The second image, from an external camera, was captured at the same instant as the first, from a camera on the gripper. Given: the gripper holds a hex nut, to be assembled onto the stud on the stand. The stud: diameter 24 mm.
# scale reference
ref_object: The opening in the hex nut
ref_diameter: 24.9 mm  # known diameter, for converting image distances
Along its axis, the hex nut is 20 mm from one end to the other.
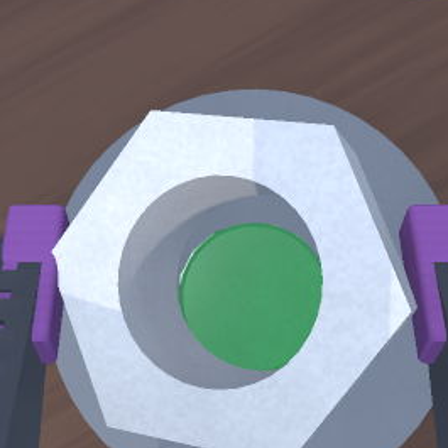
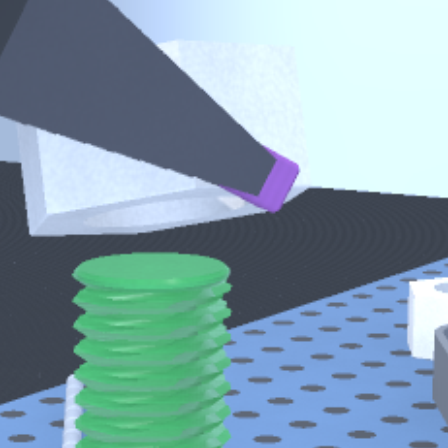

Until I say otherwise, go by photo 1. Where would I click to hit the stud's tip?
[254, 298]

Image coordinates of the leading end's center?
[259, 282]

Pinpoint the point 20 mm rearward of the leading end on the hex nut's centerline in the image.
[217, 281]

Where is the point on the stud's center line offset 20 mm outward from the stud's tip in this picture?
[263, 298]

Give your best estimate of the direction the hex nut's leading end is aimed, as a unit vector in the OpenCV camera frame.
[0.30, 0.03, 0.95]

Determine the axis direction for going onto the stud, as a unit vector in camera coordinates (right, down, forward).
[0.00, 0.05, 1.00]

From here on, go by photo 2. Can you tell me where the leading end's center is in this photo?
[166, 212]

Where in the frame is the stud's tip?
[151, 265]

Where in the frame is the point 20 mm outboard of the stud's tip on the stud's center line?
[151, 130]

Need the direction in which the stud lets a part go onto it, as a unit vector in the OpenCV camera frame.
[0.02, 0.96, 0.27]

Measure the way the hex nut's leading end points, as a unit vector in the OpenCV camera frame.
[0.12, 0.99, -0.02]

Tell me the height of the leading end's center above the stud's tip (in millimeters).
8 mm

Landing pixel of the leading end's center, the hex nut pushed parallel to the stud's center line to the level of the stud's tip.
[166, 264]

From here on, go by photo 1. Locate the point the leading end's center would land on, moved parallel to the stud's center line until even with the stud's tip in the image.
[256, 283]

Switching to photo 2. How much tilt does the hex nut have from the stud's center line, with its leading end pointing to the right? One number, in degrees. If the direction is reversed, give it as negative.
7

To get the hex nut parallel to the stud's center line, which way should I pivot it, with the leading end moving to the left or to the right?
Left

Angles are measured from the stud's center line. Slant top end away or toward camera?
toward

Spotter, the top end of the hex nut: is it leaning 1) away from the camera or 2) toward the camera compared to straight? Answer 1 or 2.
1

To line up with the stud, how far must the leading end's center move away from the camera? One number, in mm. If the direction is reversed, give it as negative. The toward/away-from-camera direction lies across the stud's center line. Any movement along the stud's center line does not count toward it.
-1

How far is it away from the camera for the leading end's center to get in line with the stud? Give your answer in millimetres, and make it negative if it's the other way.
-1

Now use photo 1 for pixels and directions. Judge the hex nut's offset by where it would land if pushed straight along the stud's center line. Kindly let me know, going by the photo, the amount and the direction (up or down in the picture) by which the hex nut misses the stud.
Up, 2 mm
